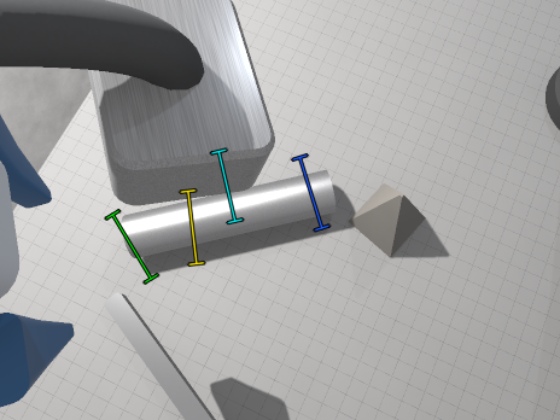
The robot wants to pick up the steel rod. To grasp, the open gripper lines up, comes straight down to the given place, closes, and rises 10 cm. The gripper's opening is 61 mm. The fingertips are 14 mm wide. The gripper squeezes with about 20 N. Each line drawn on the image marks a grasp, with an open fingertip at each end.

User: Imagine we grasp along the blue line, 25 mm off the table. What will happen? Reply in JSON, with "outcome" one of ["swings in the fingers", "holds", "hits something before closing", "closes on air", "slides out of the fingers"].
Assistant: {"outcome": "slides out of the fingers"}
